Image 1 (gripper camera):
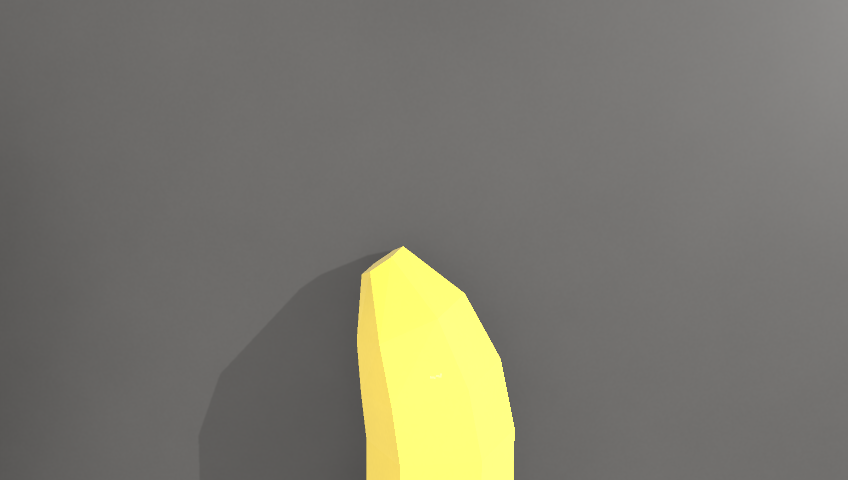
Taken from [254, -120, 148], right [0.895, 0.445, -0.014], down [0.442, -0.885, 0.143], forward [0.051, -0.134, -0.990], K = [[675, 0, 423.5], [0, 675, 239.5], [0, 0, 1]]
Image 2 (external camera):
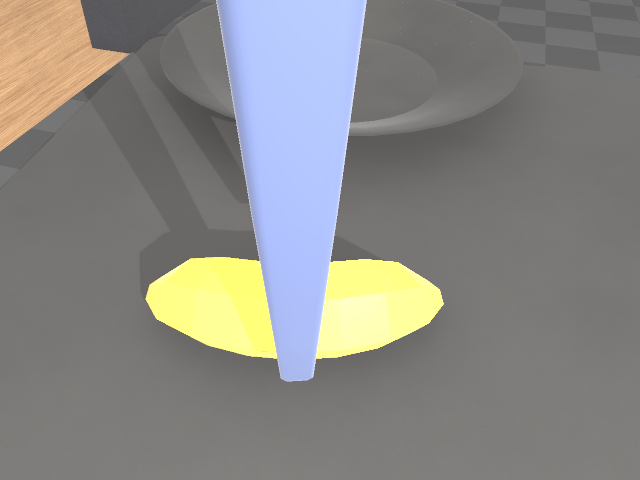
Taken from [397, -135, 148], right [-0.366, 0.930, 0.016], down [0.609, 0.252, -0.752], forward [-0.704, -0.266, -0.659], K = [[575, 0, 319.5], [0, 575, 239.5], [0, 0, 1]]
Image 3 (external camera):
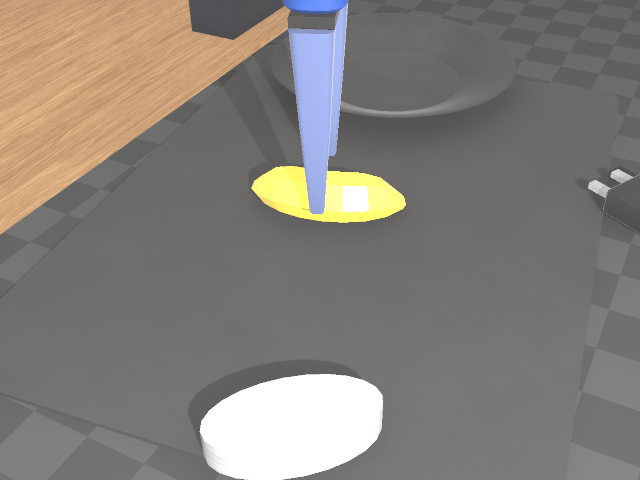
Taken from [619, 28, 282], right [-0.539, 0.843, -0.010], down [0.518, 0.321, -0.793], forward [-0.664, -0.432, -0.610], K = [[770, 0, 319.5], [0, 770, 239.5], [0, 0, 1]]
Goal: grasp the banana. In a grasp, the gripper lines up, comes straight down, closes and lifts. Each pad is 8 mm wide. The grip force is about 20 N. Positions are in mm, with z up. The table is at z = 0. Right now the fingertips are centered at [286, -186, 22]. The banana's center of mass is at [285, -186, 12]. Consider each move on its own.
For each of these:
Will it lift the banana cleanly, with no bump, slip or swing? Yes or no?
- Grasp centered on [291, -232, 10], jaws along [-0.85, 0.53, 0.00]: No
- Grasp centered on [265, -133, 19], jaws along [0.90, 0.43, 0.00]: No
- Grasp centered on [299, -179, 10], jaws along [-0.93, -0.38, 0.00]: Yes
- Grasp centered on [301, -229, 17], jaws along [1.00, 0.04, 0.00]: No
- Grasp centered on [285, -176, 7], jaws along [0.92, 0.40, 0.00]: Yes
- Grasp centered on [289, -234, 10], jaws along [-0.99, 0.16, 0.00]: No
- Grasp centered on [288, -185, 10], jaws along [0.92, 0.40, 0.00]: Yes
